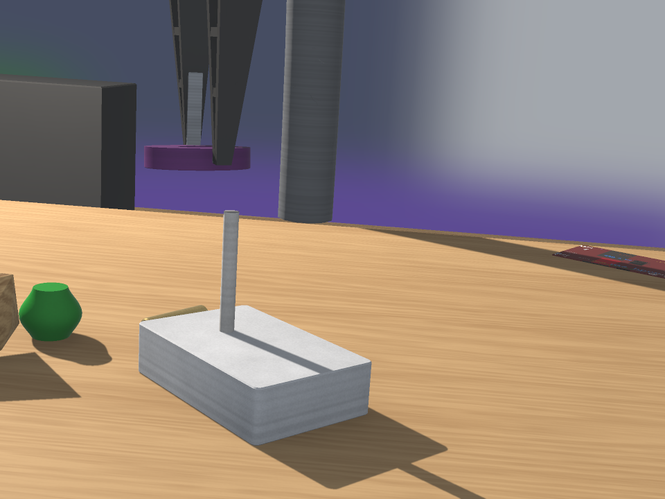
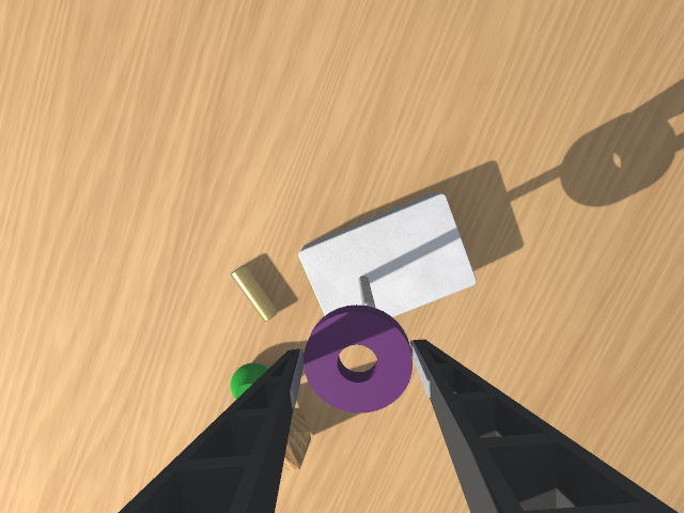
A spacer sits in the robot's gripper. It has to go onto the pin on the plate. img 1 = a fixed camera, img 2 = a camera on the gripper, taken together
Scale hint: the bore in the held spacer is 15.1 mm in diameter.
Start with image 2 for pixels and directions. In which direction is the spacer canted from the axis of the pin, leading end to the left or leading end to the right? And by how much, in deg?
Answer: 5° right

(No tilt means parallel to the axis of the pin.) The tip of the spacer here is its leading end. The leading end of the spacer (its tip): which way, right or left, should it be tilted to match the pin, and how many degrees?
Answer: Left, 5°

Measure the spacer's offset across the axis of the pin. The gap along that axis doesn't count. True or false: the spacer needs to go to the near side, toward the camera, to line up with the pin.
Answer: True
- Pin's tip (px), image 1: (231, 211)
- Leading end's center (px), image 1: (197, 167)
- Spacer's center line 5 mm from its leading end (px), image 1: (197, 154)
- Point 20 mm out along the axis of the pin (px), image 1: (233, 160)
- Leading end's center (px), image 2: (358, 354)
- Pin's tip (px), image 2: (368, 309)
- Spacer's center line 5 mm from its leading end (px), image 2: (357, 360)
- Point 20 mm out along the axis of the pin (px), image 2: (372, 326)
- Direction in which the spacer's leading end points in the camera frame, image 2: [0.08, -0.20, 0.98]
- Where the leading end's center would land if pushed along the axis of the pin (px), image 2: (357, 338)
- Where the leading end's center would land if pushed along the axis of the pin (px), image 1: (196, 208)

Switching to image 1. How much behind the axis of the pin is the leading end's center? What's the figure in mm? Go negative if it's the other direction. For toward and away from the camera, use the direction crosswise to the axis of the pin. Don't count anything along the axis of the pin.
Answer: 2.5

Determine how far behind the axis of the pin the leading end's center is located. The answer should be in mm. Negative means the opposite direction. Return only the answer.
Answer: 2.5
